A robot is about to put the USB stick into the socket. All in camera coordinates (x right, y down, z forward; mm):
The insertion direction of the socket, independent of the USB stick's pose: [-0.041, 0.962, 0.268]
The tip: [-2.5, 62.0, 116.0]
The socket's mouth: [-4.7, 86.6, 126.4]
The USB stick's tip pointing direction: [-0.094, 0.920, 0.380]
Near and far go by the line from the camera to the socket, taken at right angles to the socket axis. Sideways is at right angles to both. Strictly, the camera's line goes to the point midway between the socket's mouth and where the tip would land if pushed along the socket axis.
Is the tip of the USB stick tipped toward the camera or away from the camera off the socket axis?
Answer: Away
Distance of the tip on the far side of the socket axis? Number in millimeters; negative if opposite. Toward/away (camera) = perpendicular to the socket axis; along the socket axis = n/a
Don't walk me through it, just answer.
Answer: -3
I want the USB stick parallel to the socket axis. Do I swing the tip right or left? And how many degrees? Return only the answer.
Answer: Right, 3 degrees
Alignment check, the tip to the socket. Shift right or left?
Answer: Left
